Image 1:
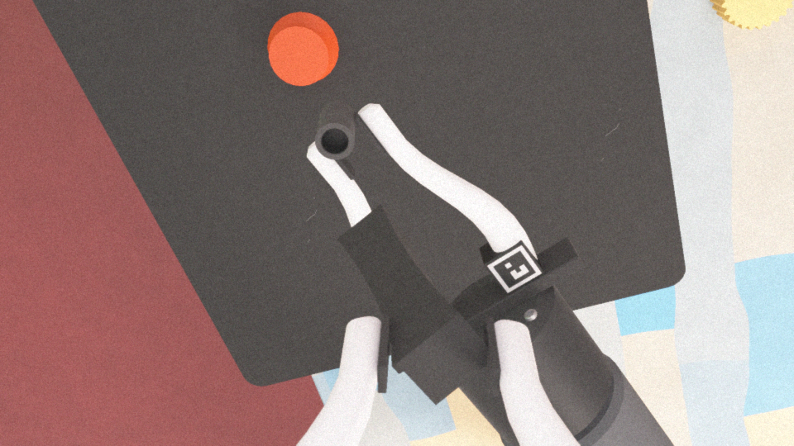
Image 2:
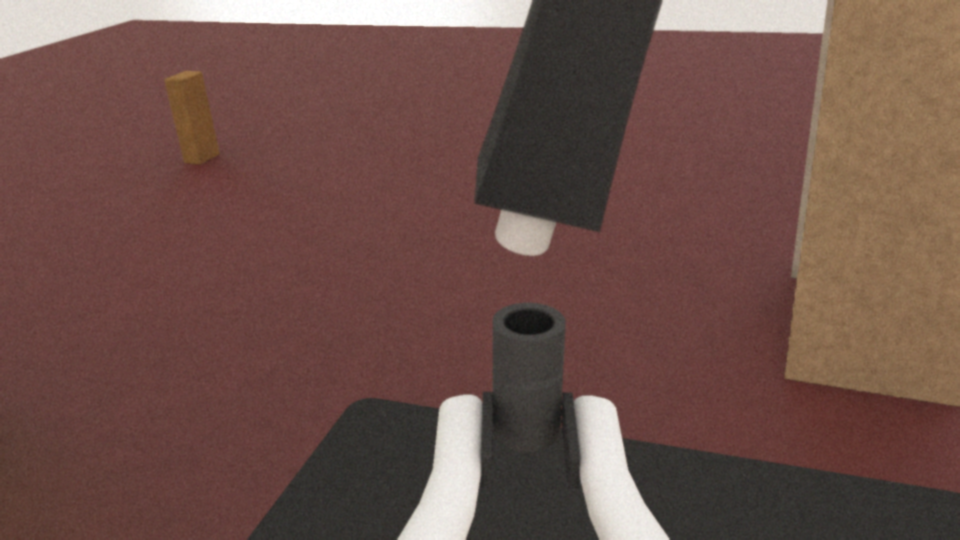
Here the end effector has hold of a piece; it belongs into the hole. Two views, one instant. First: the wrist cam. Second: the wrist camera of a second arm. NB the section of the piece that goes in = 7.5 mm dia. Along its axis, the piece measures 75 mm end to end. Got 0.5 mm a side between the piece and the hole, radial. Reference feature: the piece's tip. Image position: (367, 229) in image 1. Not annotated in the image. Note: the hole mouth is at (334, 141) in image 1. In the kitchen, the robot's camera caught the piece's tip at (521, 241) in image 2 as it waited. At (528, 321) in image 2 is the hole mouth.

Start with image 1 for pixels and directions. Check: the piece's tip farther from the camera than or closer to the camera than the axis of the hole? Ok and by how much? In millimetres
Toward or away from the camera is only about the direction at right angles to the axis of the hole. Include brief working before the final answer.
Image 1: tip at (367, 229), hole at (334, 141)
Image 2: tip at (521, 241), hole at (528, 321)
Let g be the gap along the axis, d the offset away from image 1's camera, and s the offset to the right in image 1
s ≈ 12.2 mm
In image 1 it looks 24.7 mm out along the axis: 0.35 g + 0.93 d - 0.07 s = 24.7
In image 2 it looks 10.8 mm out along the axis: 0.85 g - 0.41 d - 0.33 s = 10.8
Solving: g = 26.0 mm, d = 17.7 mm
Answer: 17.7 mm farther
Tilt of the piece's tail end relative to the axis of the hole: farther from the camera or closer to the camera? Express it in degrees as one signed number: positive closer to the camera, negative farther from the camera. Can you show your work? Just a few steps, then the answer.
Tip at (367, 229)
50 mm back along its center line: (413, 305)
If it were straight, that would be at (366, 327)
The difference has a component of 21.3 px closer to the camera
At about 3.49 px/mm, that's 21.3 / 3.49 = 6.1 mm
Its tail end leans asin(6.1 / 50) = 7° that way, so its tip points farther from the camera
Answer: 7
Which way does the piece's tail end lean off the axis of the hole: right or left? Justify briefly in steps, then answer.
Tip at (367, 229)
50 mm back along its center line: (413, 305)
If it were straight, that would be at (366, 327)
The difference has a component of 45.1 px right
At about 4.21 px/mm, that's 45.1 / 4.21 = 10.7 mm
Its tail end leans asin(10.7 / 50) = 12° that way, so its tip points left
Answer: Right
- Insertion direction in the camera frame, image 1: [-0.03, -0.46, 0.89]
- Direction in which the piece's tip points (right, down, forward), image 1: [-0.26, -0.35, 0.90]
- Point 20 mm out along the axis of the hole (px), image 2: (531, 216)
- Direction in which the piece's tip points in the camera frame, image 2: [-0.23, 0.83, 0.50]
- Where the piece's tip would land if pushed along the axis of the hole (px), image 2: (518, 395)
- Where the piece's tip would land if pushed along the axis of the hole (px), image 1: (368, 193)
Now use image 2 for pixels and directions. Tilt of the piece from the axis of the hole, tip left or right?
Left
